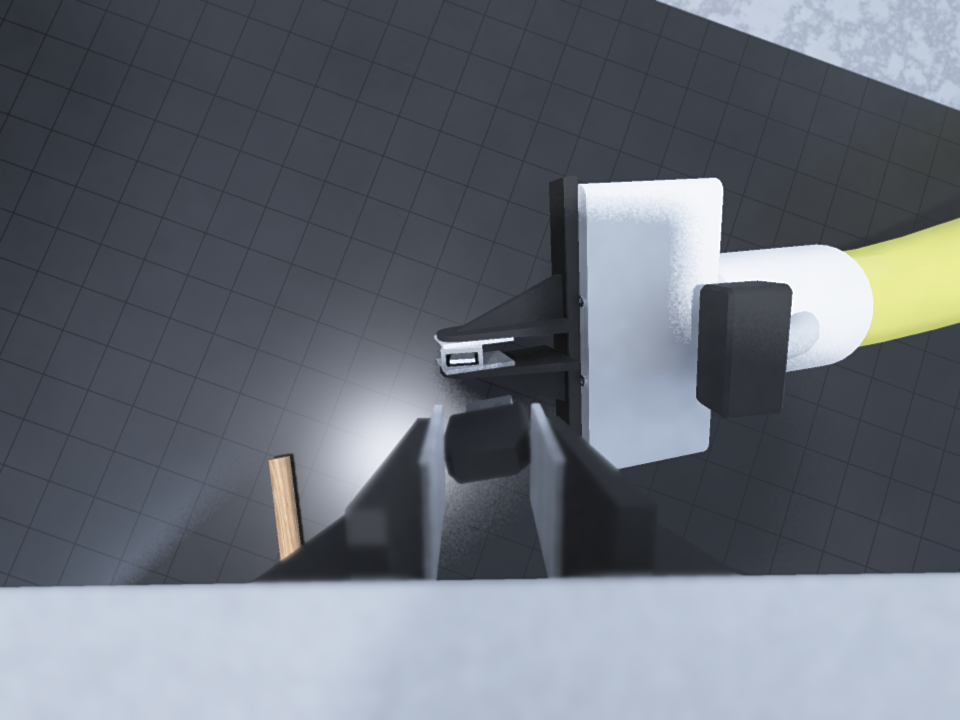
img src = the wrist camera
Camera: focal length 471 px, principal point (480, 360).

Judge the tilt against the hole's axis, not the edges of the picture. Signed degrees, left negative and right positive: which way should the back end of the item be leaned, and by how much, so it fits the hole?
+4°
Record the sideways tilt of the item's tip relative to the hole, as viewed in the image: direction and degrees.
Right, 4°
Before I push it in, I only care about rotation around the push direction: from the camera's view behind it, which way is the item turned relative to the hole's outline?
Counterclockwise
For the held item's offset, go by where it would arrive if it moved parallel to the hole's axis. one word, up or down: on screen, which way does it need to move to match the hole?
down
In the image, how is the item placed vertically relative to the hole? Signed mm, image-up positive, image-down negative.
+1.6 mm
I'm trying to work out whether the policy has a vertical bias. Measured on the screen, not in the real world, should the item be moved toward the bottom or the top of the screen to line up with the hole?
Bottom
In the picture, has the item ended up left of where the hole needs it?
No
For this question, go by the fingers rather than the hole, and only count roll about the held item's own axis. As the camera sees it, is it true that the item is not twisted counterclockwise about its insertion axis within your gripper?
No
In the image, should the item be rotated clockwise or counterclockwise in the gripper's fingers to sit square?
clockwise
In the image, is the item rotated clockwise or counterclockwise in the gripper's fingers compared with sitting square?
counterclockwise
